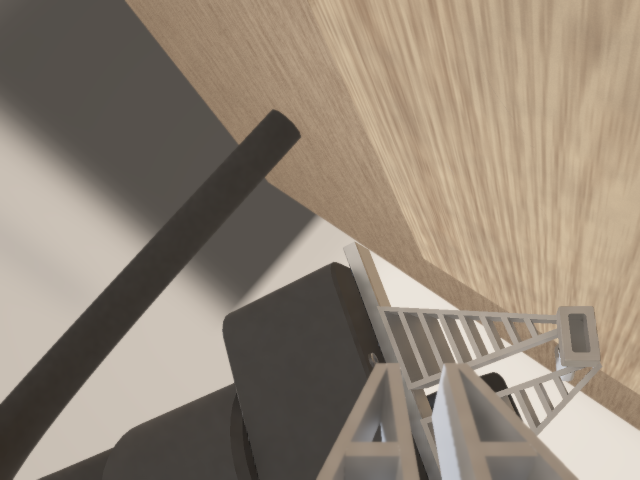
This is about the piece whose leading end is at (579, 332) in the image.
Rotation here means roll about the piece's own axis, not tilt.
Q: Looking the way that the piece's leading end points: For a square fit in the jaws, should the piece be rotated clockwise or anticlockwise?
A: Clockwise
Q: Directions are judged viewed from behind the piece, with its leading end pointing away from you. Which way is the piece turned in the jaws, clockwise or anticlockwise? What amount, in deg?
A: 22 degrees anticlockwise
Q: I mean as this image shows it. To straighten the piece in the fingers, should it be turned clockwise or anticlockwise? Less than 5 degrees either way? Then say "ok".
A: Anticlockwise
